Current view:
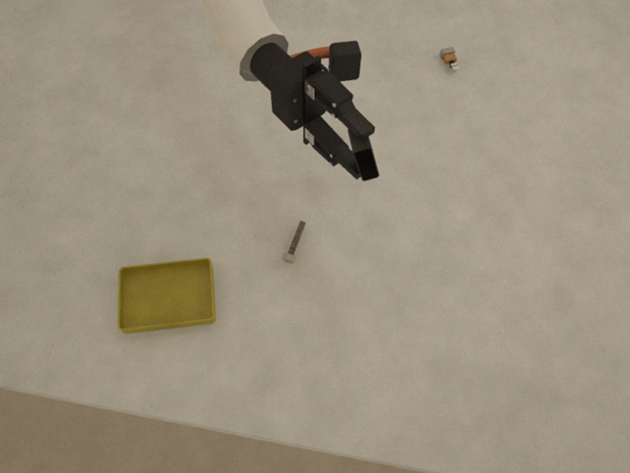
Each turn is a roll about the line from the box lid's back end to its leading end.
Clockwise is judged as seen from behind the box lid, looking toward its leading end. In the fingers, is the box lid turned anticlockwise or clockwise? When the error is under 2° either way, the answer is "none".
Clockwise
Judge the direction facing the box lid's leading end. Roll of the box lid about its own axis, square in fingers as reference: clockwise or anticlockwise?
Anticlockwise
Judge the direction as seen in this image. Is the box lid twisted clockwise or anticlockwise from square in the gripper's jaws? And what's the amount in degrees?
Anticlockwise, 16°
